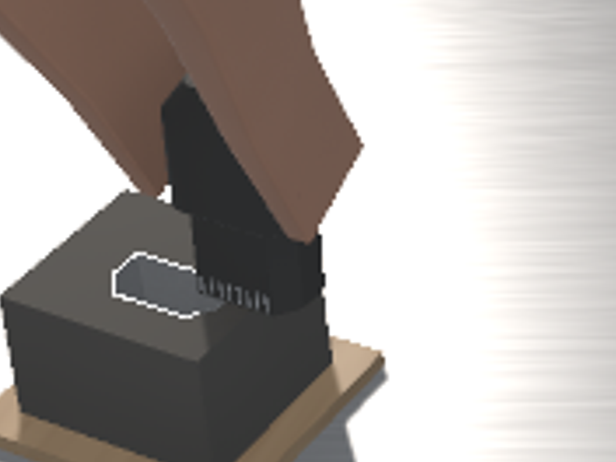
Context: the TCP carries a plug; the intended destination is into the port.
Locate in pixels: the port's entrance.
(169, 287)
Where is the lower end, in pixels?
(254, 289)
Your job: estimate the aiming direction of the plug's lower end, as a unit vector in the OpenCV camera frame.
[0.05, 0.93, 0.36]
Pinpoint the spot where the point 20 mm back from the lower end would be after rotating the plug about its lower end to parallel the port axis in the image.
(241, 193)
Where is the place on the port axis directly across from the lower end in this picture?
(167, 277)
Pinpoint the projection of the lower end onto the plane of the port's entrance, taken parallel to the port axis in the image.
(255, 298)
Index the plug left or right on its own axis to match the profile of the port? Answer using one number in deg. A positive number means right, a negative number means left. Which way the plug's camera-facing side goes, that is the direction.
0
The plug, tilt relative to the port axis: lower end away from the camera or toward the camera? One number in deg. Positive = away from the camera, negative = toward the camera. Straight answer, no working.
-2
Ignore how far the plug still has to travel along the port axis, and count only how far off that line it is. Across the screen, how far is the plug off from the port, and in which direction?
14.6 mm to the right
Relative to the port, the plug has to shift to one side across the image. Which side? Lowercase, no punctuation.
left
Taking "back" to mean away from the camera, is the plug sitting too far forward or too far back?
too far forward
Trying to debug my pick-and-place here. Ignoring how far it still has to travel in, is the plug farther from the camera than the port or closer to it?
Closer
